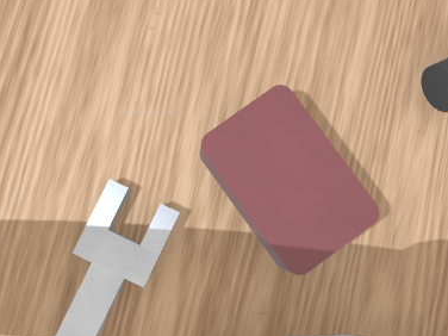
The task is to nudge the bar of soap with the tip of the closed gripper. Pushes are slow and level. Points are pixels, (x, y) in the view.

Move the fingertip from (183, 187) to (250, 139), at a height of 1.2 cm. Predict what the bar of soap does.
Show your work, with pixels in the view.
In the view, it goes mostly right.
The center of mass is at (284, 181).
The push's line passes above the center of mass.
Pushing right, above the center of mass, turns it clockwise.
Answer: It slides, and turns clockwise by about 30° (seen from above).
